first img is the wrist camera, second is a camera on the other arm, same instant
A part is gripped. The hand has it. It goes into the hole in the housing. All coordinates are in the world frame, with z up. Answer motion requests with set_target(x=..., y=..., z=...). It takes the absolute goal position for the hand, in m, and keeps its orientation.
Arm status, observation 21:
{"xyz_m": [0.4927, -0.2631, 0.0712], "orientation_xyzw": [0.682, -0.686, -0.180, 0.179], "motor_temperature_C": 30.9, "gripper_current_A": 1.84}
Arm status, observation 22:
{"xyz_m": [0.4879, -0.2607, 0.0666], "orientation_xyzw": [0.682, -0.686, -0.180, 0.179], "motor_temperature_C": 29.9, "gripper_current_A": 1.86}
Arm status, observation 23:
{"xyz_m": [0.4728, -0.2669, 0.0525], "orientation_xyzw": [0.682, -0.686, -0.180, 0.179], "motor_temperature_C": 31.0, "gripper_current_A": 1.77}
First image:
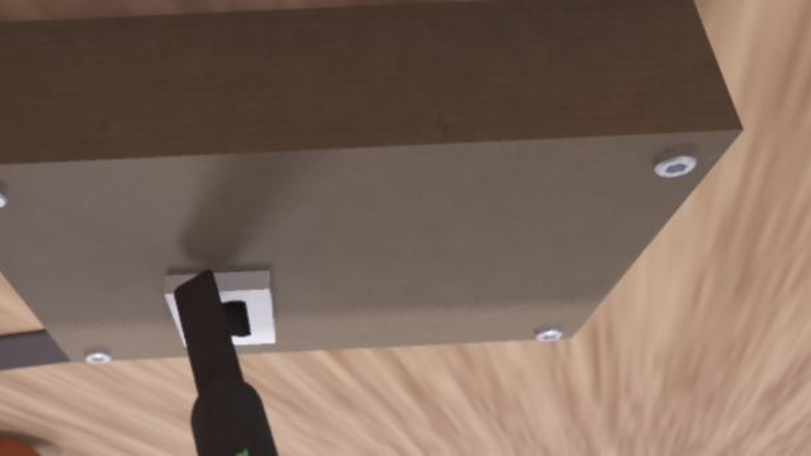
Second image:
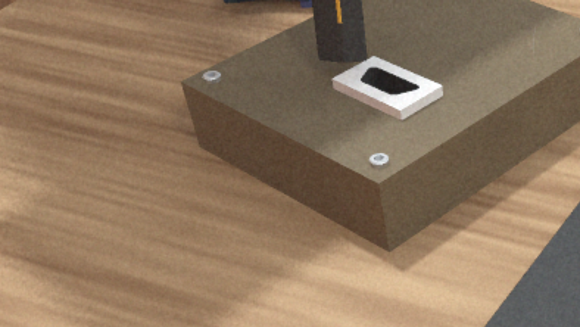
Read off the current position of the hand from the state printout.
[0.4728, -0.2669, 0.0525]
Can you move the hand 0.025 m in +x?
set_target(x=0.4978, y=-0.2669, z=0.0525)
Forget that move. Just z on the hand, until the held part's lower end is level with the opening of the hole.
set_target(x=0.4728, y=-0.2669, z=0.0502)
